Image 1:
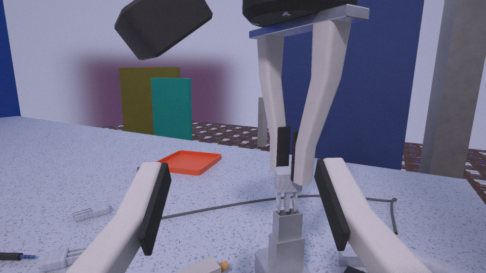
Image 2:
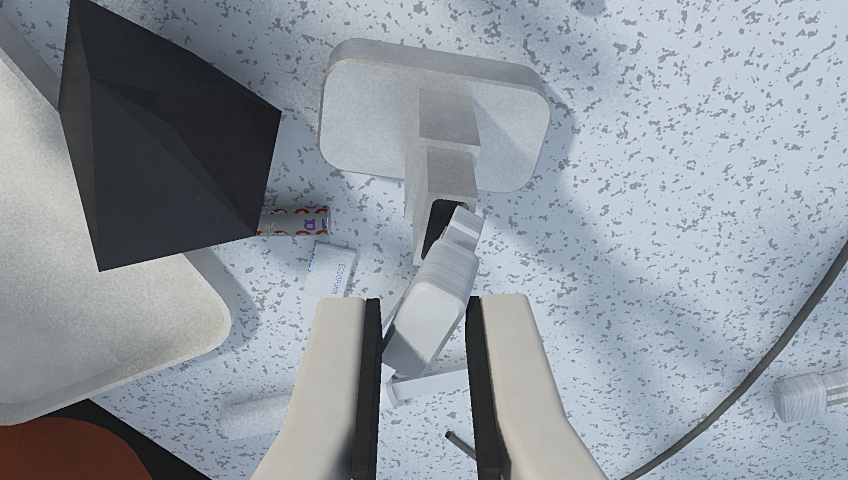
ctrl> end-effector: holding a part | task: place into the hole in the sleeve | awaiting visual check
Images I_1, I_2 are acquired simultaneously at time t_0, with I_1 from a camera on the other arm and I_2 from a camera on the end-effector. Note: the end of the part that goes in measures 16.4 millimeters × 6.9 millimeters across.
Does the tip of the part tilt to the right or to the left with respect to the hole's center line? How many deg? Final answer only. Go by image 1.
2° left
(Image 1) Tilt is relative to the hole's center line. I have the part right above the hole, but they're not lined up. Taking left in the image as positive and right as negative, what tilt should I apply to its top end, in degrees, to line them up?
2°
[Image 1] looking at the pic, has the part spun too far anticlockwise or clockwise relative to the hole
clockwise
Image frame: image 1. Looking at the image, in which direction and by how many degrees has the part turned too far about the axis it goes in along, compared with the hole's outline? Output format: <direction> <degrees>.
clockwise 14
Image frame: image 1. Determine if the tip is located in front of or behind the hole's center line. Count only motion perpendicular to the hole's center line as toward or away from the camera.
Behind
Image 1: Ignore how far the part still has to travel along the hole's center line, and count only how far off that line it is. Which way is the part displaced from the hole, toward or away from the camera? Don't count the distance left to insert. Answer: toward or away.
away
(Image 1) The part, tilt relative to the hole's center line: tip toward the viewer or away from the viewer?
Away
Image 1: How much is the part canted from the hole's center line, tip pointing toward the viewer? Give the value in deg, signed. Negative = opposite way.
-16
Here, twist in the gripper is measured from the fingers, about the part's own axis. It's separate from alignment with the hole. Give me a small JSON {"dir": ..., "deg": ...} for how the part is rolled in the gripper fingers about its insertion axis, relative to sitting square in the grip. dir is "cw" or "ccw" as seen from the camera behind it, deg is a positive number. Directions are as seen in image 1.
{"dir": "cw", "deg": 26}
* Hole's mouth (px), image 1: (287, 212)
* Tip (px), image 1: (286, 209)
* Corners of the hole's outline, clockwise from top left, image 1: (275, 211), (295, 208), (300, 213), (280, 216)
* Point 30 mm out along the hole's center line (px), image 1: (289, 176)
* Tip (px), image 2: (456, 237)
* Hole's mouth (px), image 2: (444, 233)
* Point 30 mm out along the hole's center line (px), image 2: (450, 324)
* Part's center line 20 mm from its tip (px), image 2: (439, 282)
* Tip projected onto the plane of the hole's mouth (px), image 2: (456, 234)
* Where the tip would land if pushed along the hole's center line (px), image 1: (286, 210)
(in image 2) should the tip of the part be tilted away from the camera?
no
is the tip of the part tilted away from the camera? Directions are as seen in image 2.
yes
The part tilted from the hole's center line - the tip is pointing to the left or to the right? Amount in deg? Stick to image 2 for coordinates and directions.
13° right
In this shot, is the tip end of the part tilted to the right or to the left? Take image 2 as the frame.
It's tilted to the right.
